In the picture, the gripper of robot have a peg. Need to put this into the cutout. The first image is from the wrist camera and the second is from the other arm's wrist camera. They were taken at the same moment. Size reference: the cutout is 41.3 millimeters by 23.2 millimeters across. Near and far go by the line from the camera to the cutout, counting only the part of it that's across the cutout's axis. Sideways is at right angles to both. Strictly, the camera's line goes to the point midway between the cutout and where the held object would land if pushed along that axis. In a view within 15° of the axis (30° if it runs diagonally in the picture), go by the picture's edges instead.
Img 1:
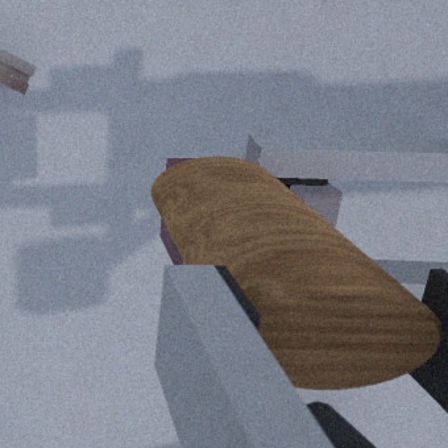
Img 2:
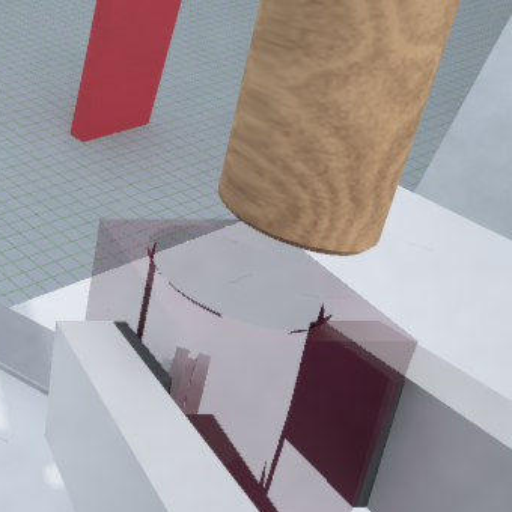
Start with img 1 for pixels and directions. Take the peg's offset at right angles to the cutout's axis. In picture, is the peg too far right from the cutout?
No
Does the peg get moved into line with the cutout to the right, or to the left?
right
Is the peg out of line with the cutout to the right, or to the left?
left
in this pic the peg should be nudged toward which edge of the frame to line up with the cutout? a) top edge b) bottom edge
b
